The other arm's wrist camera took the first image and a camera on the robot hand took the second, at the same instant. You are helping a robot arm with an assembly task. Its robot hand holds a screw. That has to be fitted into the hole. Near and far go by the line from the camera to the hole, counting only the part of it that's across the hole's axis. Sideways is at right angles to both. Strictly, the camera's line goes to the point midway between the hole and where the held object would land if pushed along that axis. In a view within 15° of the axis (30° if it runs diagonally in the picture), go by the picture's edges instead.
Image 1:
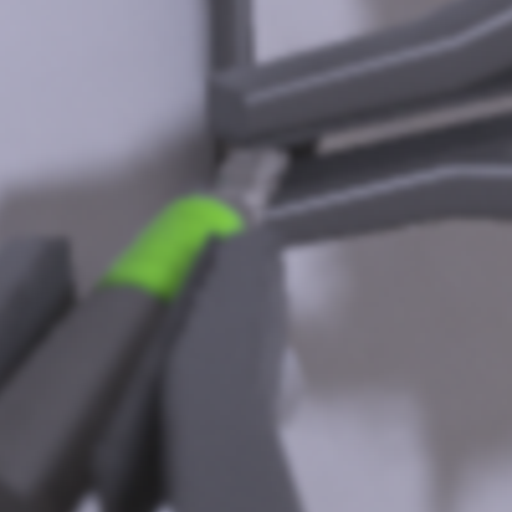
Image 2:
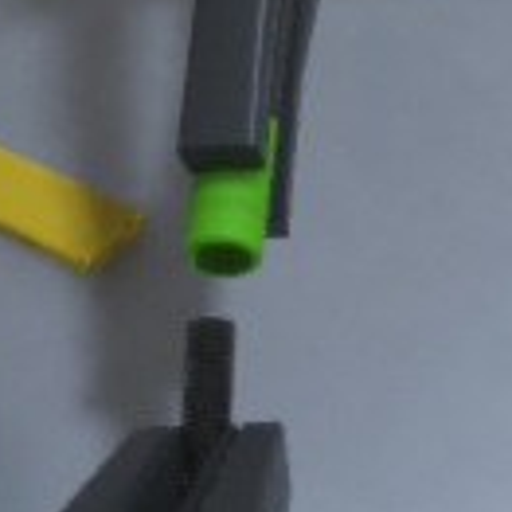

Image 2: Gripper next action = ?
Tilt the screw's rear end 2° to the left and 6° nearer to the camera, pivoting on its leading end. Then push it straight in.
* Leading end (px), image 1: [228, 218]
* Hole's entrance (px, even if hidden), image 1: [200, 246]
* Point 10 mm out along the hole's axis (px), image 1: [230, 209]
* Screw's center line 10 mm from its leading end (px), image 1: [245, 183]
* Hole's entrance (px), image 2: [222, 259]
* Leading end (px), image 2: [211, 323]
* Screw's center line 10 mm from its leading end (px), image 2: [207, 407]
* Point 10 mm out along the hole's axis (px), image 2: [214, 335]
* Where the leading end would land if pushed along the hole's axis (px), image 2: [218, 258]
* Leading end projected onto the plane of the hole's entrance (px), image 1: [202, 249]
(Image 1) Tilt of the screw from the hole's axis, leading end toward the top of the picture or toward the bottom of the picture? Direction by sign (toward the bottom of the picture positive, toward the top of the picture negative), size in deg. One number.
1
